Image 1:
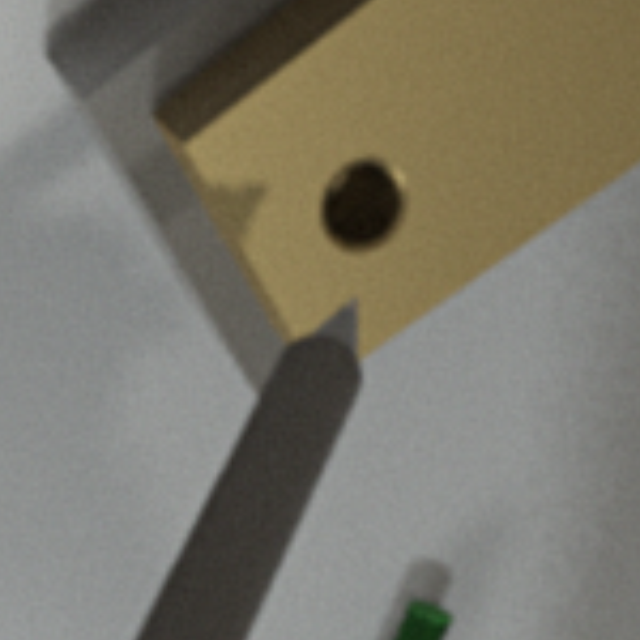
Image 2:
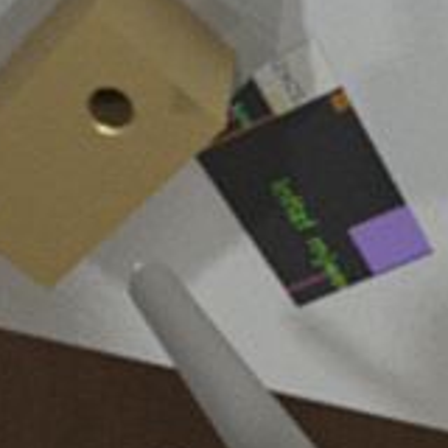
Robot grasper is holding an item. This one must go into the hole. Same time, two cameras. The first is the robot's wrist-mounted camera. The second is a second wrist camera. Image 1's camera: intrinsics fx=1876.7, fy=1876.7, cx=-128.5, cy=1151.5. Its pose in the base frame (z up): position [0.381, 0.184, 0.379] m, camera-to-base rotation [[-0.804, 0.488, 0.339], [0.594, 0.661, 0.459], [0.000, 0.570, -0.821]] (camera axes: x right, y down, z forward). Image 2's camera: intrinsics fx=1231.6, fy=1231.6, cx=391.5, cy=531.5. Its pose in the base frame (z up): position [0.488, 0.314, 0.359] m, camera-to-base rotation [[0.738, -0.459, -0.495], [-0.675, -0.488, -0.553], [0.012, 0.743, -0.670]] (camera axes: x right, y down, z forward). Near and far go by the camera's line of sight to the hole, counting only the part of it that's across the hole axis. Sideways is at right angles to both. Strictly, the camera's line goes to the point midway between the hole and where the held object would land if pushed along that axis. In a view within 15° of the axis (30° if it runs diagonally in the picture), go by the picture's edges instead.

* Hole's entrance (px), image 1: (364, 205)
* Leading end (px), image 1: (354, 301)
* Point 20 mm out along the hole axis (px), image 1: (399, 231)
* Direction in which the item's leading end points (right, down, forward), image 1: [0.38, -0.74, 0.56]
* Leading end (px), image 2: (137, 265)
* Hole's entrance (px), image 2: (110, 110)
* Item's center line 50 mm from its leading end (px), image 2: (198, 349)
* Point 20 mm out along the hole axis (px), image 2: (97, 159)
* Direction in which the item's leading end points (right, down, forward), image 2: [-0.36, -0.43, 0.83]
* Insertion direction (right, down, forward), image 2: [-0.01, -0.74, 0.67]
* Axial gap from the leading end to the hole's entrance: 59.5 mm
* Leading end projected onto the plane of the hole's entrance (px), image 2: (171, 101)
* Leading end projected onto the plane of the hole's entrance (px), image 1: (257, 210)

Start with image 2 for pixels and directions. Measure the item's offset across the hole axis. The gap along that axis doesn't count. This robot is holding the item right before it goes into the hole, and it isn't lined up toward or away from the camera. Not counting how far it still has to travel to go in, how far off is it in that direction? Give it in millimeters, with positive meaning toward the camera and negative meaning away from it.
+6.6 mm

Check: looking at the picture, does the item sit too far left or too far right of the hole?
Too far right

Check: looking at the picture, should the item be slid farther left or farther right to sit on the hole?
Farther left

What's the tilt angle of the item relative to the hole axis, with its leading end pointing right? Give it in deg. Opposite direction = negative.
-12

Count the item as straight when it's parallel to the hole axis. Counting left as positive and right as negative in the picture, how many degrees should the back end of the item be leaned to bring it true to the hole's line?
12°

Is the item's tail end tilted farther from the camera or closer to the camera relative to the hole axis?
Closer

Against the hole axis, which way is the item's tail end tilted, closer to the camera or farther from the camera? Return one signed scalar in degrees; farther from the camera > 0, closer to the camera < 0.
-26
